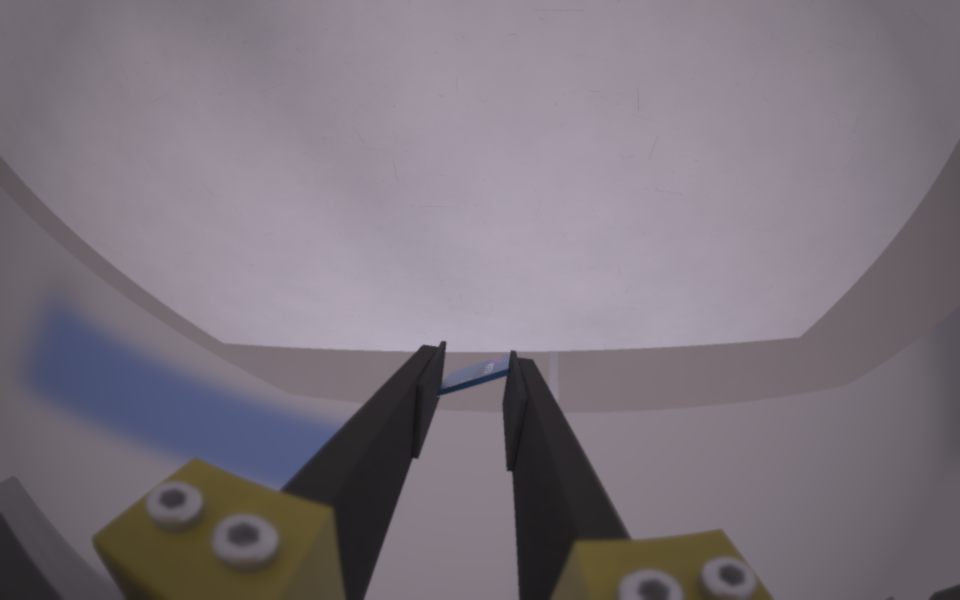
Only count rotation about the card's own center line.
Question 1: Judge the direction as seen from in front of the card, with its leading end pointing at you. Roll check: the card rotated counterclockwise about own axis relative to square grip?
no
